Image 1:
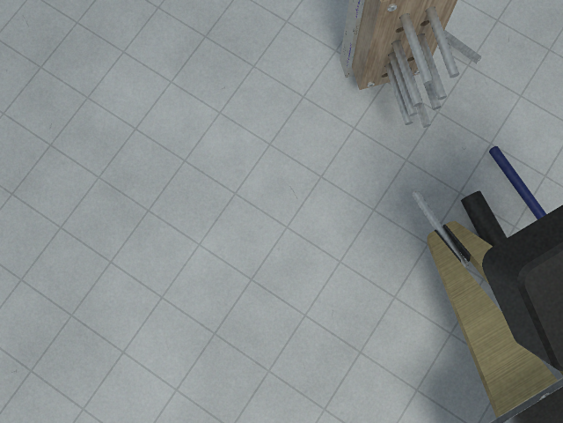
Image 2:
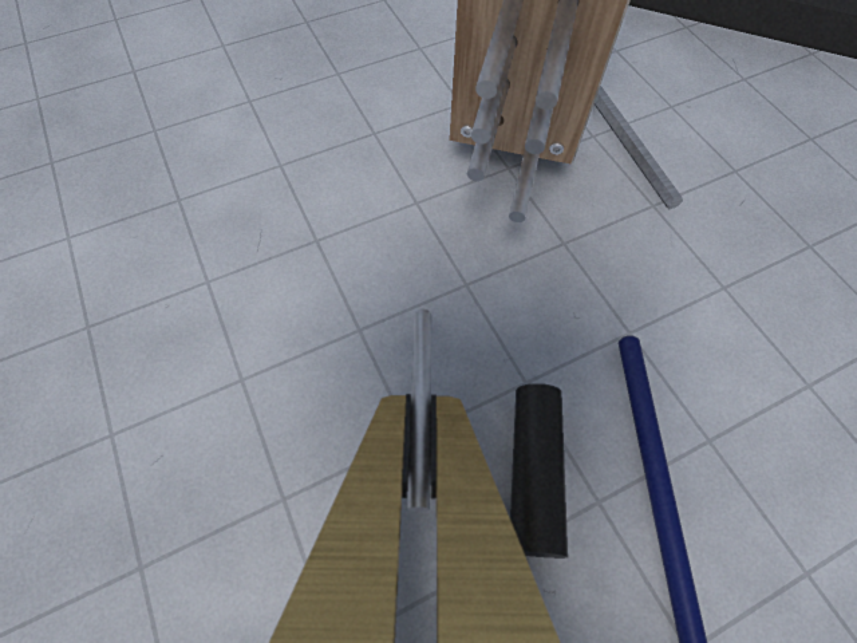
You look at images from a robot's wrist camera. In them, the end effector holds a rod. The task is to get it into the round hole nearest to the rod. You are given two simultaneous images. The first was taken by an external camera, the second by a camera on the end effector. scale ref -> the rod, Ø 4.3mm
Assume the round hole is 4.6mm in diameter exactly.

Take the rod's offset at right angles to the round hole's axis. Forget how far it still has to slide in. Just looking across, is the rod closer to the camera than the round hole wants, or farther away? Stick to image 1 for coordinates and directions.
farther away
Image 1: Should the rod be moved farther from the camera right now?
No
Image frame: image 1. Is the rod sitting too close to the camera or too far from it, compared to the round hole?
Too far
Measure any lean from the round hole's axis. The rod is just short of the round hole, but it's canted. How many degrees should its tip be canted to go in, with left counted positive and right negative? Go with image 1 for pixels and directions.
-15°
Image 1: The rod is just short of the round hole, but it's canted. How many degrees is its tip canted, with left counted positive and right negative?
+15°
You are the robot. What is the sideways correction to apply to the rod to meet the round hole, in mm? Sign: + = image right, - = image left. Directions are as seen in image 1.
+5.3 mm
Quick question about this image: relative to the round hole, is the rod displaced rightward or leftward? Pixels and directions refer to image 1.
It's displaced leftward.
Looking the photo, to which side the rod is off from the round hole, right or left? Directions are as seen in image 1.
Left
